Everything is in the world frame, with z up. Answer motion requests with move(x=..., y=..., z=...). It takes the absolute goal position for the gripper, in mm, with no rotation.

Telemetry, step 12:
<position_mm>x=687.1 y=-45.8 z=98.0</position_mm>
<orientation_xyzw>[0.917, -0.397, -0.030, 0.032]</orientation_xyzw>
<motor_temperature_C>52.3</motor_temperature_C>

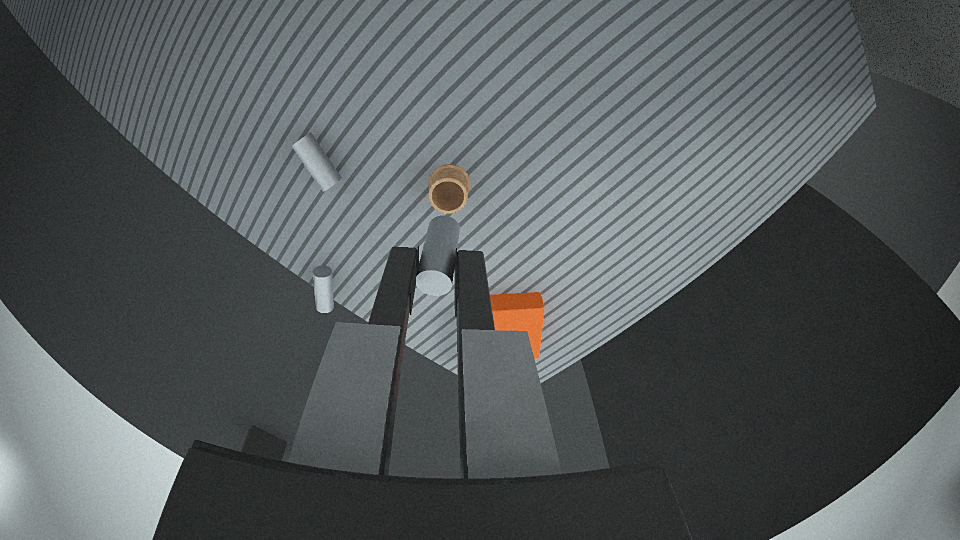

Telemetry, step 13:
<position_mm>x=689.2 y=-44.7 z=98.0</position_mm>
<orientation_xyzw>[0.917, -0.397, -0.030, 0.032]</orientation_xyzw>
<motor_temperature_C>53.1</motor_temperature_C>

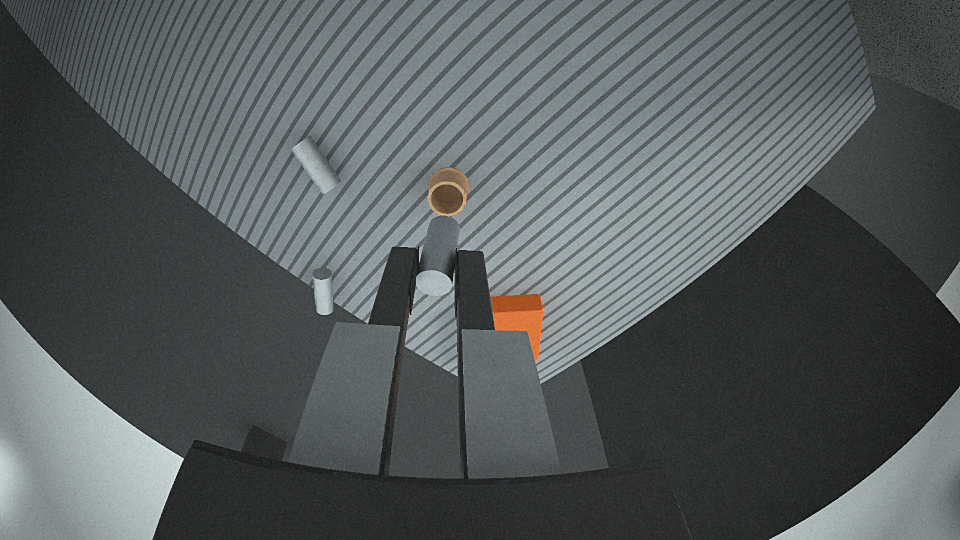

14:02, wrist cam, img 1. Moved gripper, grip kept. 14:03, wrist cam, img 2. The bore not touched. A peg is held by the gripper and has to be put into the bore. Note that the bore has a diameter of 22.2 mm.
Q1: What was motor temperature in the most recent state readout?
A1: 53.1 C

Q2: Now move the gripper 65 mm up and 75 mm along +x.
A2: move(x=764.2, y=-44.7, z=163.0)
